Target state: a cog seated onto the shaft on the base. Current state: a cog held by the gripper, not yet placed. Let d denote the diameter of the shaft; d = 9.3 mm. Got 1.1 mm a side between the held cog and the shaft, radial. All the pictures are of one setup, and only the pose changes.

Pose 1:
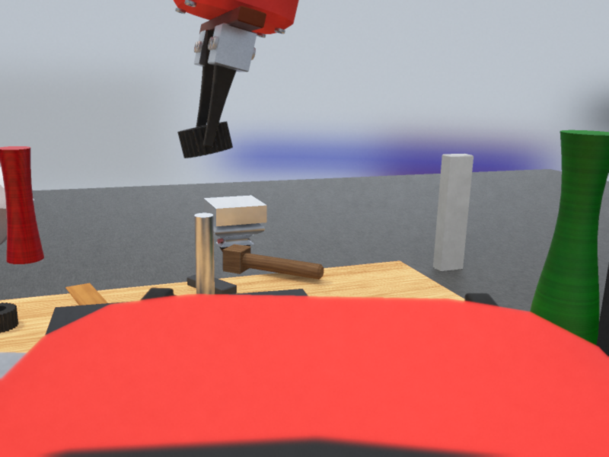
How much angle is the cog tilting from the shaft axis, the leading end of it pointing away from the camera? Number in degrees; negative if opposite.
-3.0
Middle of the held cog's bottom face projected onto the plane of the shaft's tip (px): (209, 212)

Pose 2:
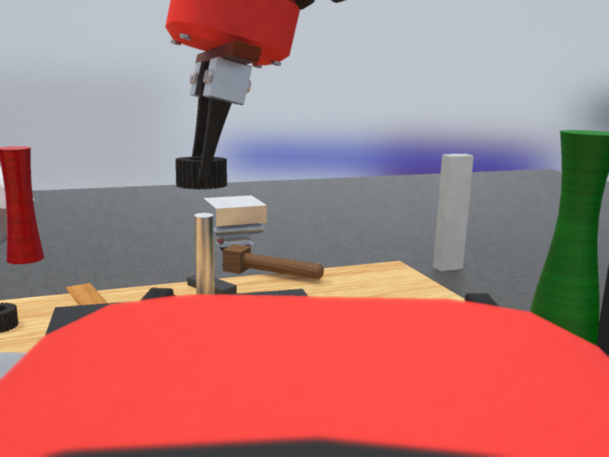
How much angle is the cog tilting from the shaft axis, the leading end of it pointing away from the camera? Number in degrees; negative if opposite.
-1.6
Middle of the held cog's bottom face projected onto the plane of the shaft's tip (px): (202, 216)
